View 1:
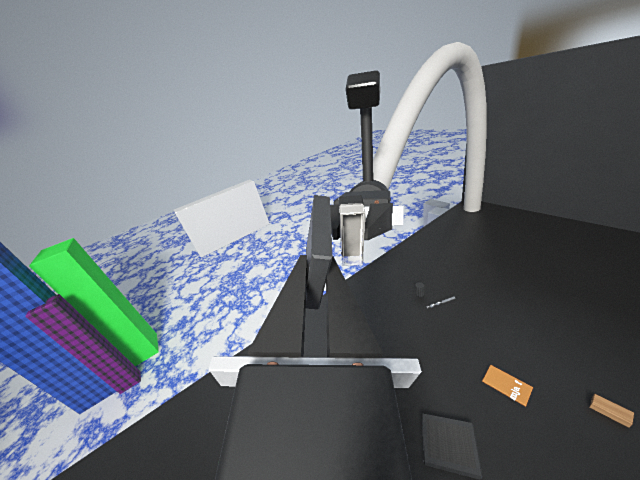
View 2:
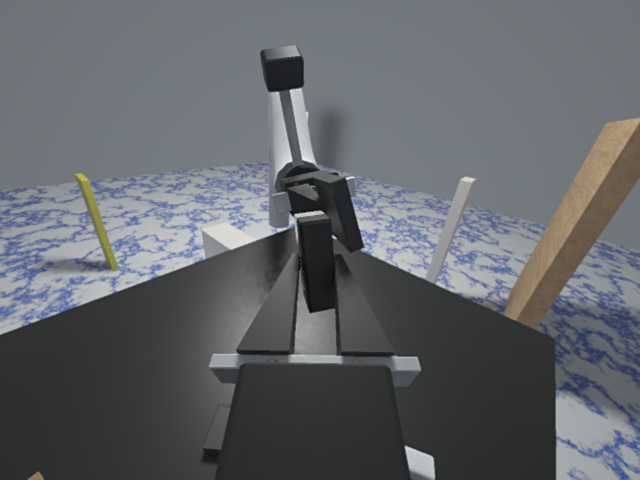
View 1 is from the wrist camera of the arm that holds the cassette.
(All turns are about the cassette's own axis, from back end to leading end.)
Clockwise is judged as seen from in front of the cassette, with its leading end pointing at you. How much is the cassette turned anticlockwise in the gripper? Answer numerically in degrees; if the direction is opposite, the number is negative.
7
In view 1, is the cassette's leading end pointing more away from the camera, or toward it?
away
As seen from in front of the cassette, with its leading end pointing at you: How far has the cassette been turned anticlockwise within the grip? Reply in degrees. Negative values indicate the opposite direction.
7
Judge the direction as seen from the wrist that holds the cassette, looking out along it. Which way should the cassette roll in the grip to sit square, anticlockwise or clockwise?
anticlockwise
